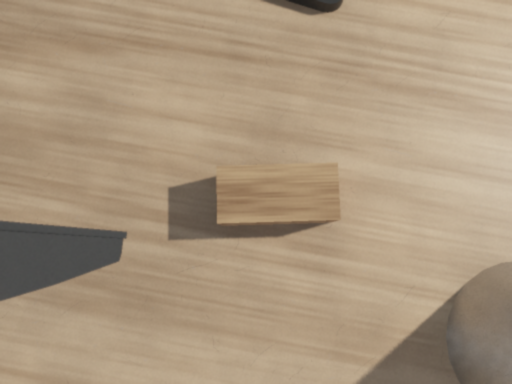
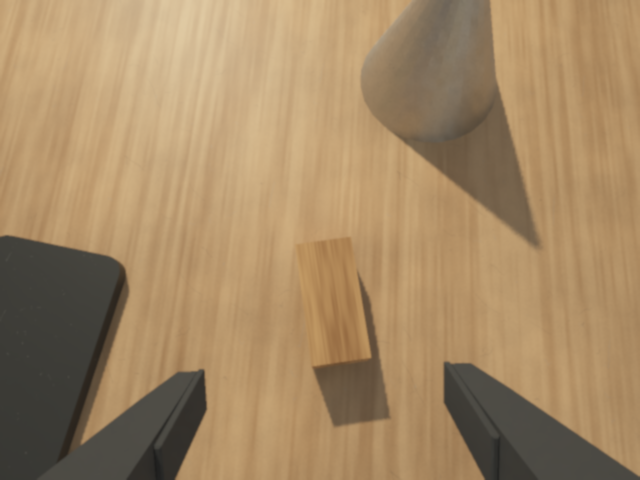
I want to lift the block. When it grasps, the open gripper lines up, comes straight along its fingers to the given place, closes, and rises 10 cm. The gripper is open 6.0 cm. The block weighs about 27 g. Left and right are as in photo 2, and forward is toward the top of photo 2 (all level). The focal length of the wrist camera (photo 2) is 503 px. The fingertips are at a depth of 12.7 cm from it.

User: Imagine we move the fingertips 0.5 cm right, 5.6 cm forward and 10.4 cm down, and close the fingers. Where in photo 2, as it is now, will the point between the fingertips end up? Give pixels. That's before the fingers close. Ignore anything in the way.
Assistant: (334, 265)

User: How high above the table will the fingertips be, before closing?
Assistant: 3.1 cm

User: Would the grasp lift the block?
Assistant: No

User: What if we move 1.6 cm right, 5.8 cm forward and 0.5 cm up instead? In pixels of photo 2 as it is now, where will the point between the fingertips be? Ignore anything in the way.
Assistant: (383, 167)

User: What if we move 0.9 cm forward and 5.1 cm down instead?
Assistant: (324, 359)

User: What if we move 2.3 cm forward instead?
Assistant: (326, 295)

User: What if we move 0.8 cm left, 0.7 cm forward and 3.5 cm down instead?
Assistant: (301, 363)
